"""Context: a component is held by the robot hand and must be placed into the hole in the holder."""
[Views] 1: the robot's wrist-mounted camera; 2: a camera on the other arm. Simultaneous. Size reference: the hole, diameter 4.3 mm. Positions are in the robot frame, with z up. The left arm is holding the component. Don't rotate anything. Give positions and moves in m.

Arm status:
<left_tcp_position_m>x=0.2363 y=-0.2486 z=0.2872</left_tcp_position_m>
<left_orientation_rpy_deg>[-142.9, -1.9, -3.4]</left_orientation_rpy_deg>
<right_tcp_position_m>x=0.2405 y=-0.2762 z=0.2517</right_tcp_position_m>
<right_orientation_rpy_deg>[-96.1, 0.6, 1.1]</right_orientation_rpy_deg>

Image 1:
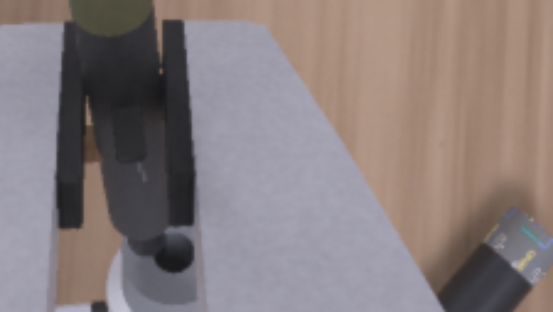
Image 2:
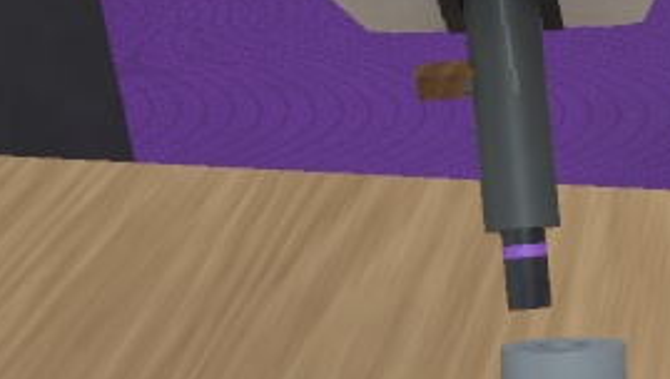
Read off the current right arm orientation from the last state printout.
[-96.1, 0.6, 1.1]

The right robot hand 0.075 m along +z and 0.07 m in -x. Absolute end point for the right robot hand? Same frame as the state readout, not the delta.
x=0.1705 y=-0.2762 z=0.3267
